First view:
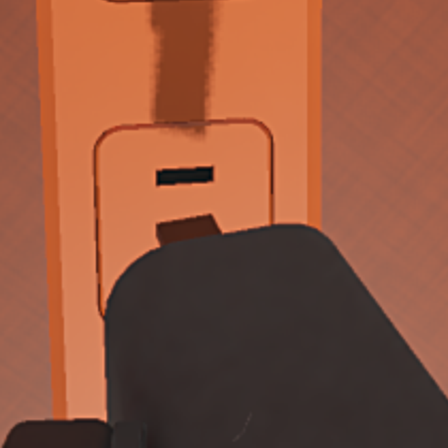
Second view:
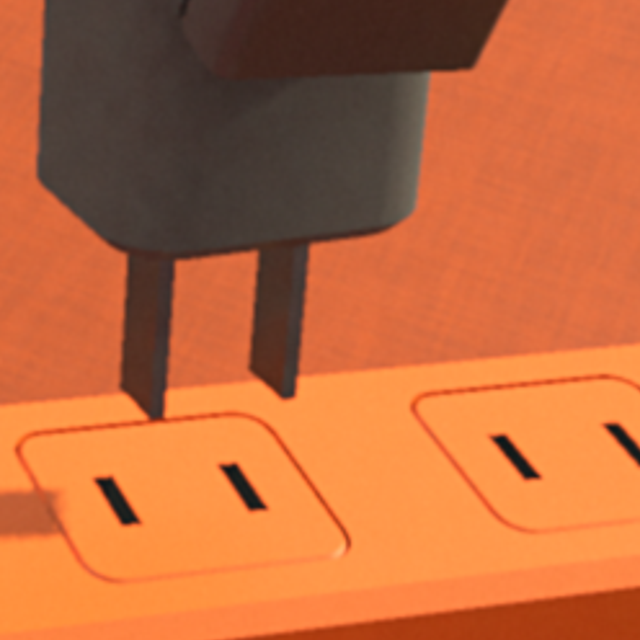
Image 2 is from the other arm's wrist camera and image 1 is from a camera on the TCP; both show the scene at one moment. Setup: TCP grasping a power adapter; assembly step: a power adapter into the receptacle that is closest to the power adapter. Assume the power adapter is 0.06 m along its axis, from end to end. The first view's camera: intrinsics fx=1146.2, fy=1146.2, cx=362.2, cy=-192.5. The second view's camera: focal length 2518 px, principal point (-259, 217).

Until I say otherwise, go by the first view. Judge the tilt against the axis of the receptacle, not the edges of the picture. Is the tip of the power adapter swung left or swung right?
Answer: It's swung left.

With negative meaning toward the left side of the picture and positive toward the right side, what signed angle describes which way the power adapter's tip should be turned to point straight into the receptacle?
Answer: +12.1°

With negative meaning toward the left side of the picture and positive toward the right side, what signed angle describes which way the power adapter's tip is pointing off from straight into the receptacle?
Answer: -12.1°

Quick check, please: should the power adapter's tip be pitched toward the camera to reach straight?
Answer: Yes
